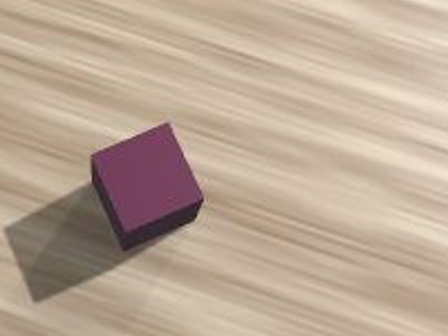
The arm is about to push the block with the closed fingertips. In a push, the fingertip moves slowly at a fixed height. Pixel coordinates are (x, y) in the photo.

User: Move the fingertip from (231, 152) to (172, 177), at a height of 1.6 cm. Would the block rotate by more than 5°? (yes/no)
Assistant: no
